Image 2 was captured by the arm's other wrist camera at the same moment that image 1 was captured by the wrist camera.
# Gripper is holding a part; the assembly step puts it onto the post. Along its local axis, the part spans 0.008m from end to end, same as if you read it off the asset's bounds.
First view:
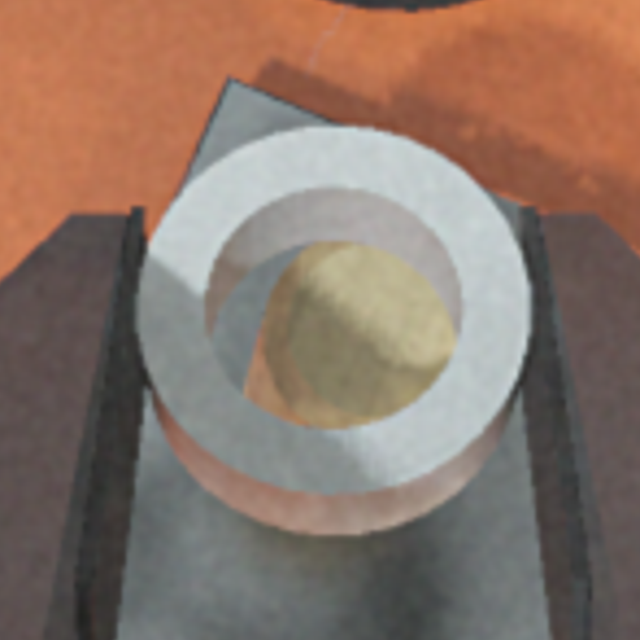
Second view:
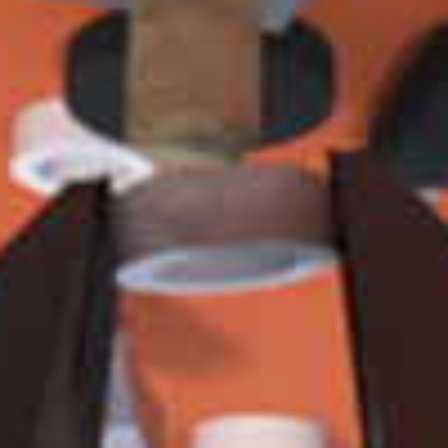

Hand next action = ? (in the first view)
Swing the part's tail end 5° right and 7° down in the image, pivoting on its leading end. Move the part 3.2 mm right and 3.1 mm up in the image. Then slide it straight on.
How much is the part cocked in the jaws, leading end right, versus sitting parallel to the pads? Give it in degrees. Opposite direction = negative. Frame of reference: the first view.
0
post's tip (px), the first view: (376, 330)
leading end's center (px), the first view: (333, 355)
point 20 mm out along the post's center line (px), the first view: (415, 239)
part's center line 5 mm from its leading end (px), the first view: (333, 324)
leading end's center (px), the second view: (219, 192)
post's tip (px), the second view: (192, 151)
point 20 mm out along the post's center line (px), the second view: (189, 338)
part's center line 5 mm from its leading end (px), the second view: (224, 240)
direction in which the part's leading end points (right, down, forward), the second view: [-0.09, -0.97, 0.24]
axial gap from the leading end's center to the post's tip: 5.7 mm
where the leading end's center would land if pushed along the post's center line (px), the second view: (220, 139)
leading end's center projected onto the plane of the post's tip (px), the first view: (325, 377)
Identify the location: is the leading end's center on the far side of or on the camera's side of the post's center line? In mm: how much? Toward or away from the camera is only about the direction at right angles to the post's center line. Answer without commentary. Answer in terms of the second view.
camera's side, 3.4 mm
